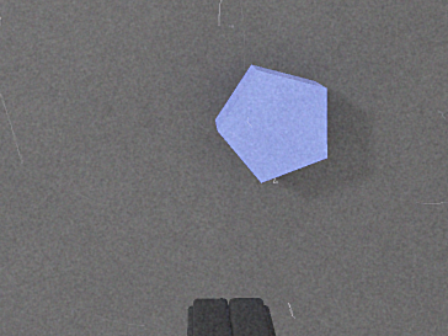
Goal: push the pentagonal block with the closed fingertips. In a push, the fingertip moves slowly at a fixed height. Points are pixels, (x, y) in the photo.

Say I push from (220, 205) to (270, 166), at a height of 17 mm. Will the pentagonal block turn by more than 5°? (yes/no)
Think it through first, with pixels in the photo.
In the photo, it goes mostly right.
The center of mass is at (274, 121).
The push's line passes below the center of mass.
Pushing right, below the center of mass, turns it counterclockwise.
Answer: yes
